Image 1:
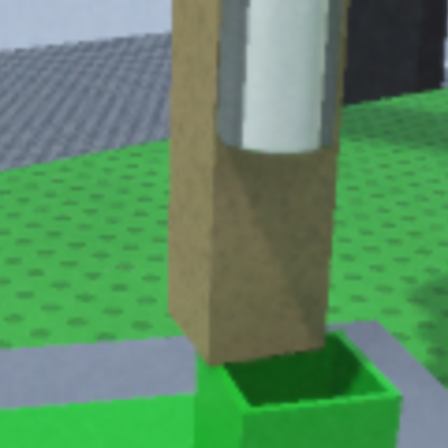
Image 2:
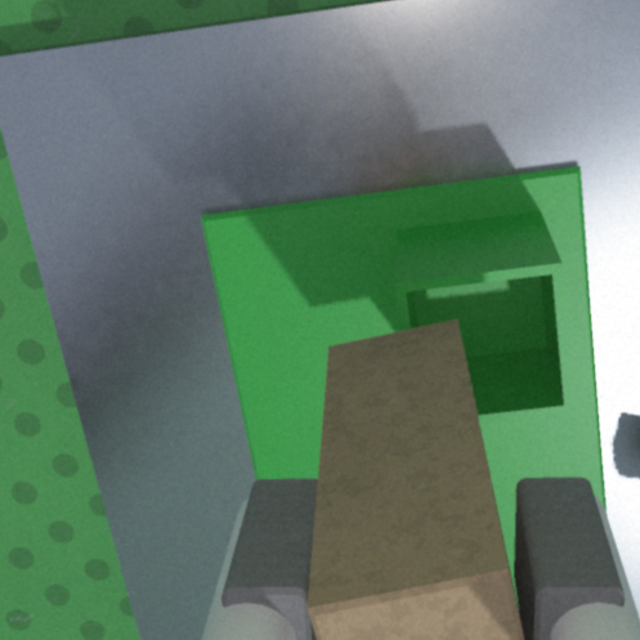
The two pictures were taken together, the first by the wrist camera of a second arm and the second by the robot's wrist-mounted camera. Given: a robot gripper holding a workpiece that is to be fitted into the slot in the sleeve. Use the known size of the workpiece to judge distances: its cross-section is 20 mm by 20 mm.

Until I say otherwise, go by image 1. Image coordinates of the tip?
(243, 332)
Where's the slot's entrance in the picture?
(296, 367)
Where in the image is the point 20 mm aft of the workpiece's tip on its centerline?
(248, 219)
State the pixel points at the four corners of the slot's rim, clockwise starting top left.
(208, 344), (335, 333), (389, 392), (250, 407)
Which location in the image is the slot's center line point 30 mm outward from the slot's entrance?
(309, 183)
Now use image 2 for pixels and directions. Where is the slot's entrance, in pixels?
(486, 350)
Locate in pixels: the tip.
(406, 388)
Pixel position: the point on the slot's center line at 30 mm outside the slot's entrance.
(502, 446)
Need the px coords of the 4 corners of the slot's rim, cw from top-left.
(405, 292), (552, 274), (564, 405), (424, 421)
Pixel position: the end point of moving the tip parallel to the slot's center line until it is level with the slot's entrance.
(406, 386)
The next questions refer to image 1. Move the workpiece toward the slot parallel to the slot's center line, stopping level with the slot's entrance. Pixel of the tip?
(243, 336)
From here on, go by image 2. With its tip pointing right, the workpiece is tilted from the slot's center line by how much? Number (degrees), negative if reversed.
-2
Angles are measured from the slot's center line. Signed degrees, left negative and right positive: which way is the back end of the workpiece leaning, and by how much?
+2°
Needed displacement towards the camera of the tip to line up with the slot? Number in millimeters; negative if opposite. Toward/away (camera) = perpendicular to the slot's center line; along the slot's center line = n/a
+5.3
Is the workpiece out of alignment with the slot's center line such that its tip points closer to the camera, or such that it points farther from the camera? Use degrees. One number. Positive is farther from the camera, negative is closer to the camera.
-1
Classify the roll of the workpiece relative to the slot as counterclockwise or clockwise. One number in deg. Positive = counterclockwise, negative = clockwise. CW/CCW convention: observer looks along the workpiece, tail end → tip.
+5
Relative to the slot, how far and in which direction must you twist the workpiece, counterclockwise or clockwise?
Twist it 5° clockwise.
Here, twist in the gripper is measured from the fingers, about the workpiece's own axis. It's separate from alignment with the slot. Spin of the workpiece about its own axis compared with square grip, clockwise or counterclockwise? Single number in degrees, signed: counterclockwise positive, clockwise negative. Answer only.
+11
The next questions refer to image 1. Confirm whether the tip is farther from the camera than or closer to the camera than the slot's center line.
Farther
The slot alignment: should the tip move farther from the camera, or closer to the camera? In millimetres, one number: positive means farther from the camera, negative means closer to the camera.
-10.7
